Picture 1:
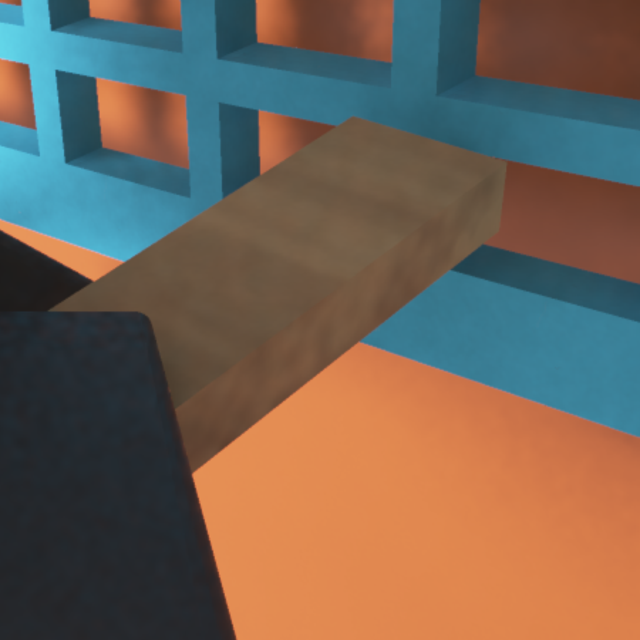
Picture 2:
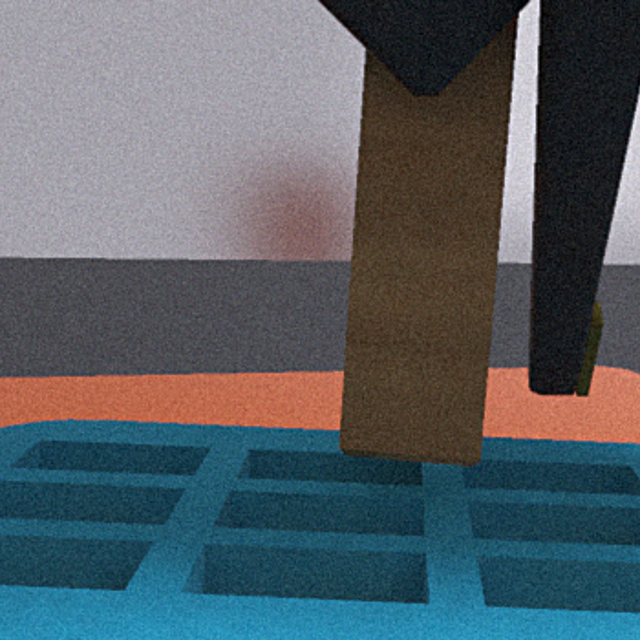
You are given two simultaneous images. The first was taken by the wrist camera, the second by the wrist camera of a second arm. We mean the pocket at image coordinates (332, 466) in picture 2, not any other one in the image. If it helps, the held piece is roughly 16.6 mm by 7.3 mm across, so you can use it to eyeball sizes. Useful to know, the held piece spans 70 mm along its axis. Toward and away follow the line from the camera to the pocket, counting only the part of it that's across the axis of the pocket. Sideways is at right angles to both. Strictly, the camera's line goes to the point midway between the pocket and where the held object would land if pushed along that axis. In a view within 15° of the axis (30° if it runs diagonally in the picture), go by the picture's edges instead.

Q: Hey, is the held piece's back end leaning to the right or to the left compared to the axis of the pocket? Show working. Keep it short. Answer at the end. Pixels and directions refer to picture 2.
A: Tip at (410, 457)
30 mm back along its center line: (430, 201)
If it were straight, that would be at (423, 201)
The difference has a component of 8.1 px to the right
At about 8.77 px/mm, that's 8.1 / 8.77 = 0.9 mm
Its back end leans asin(0.9 / 30) = 2° that way, so its tip points to the left
=> right

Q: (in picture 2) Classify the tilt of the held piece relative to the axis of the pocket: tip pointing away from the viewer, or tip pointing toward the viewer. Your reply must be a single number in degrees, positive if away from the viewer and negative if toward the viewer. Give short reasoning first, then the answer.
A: If it were straight, the held piece would be seen about 74° from end-on
It's seen about 80° from end-on
Its back end leans 80 - 74 = 6° away from the viewer, so its tip points toward the viewer
=> -6

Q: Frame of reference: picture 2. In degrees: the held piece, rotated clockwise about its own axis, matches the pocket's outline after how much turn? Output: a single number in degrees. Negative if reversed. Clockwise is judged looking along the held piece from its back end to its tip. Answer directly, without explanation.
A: -5

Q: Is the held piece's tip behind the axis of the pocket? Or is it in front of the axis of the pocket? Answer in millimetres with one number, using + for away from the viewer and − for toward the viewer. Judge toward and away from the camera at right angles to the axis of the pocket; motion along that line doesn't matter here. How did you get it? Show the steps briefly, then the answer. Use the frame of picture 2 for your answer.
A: Picture 2: tip at (410, 457), pocket at (332, 466)
Picture 1: tip at (429, 167), pocket at (535, 231)
Let g be the gap along the axis, d the offset away from picture 2's camera, and s the offset to the right in picture 2
s ≈ 9.5 mm
In picture 2 it looks 1.4 mm out along the axis: 0.96 g + 0.28 d - 0.01 s = 1.4
In picture 1 it looks -10.8 mm across the axis (down is positive): 0.7 d - 0.72 s = -10.8
Solving: g = 3.2 mm, d = -5.7 mm
=> -5.7
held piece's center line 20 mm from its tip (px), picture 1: (299, 260)
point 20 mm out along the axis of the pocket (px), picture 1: (419, 313)
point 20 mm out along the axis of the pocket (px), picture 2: (337, 306)
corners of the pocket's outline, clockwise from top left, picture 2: (250, 449), (421, 456), (422, 485), (236, 477)
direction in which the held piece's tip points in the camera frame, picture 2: [-0.07, 0.98, 0.16]
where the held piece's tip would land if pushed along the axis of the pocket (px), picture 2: (409, 483)
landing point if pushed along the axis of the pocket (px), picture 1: (447, 157)
